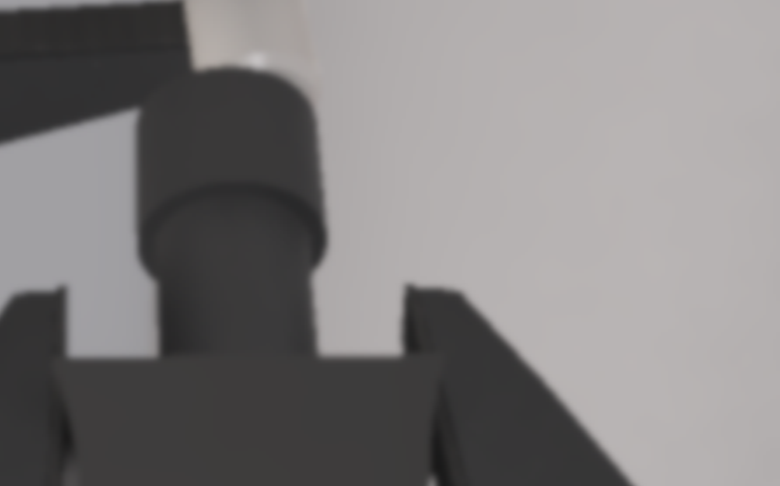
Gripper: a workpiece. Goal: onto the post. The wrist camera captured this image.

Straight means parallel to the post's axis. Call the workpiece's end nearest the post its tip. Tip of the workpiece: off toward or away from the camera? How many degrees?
Away, 2.6°
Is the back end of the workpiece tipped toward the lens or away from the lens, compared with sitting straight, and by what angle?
Toward the lens, 2.6°
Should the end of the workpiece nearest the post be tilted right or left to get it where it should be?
left
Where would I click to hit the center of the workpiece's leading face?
(226, 128)
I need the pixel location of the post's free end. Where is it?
(262, 103)
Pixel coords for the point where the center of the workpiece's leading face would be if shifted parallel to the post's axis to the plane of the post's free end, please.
(222, 106)
